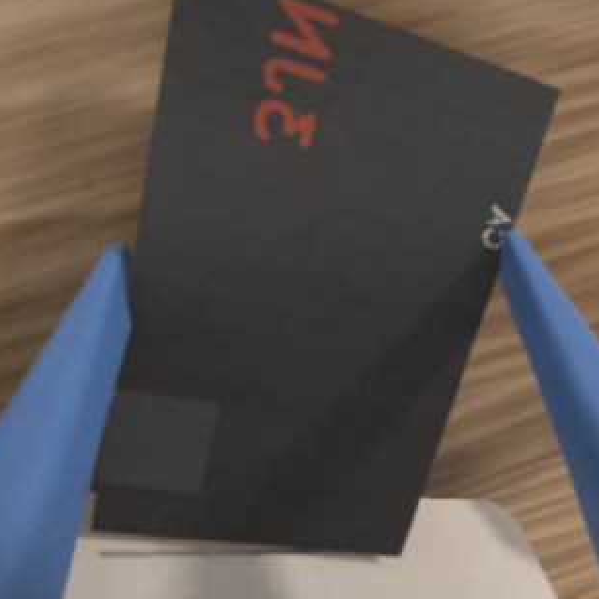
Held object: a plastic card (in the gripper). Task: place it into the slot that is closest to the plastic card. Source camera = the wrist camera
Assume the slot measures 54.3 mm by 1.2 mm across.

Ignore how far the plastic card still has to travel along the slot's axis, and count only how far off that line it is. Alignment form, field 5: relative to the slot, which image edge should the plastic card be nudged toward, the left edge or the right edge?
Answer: Right edge
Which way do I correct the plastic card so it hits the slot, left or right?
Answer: right
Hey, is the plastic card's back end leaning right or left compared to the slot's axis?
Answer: left
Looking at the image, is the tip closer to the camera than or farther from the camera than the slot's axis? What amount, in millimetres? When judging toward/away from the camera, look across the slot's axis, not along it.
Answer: 2.2 mm closer
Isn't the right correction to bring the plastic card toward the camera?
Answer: No
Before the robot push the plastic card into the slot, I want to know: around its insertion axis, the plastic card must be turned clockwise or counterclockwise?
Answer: Counterclockwise
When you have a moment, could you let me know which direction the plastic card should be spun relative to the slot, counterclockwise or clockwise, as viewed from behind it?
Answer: Counterclockwise
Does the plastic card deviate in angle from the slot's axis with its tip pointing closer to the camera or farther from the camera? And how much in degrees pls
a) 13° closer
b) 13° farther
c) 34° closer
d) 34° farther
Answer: a
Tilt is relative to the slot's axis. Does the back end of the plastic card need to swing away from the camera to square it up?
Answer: No
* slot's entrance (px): [262, 551]
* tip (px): [257, 544]
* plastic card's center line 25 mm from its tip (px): [288, 420]
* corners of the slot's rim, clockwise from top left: [106, 551], [391, 547], [392, 552], [105, 557]
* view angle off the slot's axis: 40°
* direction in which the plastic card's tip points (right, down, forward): [-0.29, 0.91, 0.31]
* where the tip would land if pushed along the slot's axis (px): [252, 559]
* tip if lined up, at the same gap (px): [267, 537]
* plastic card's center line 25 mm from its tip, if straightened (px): [291, 441]
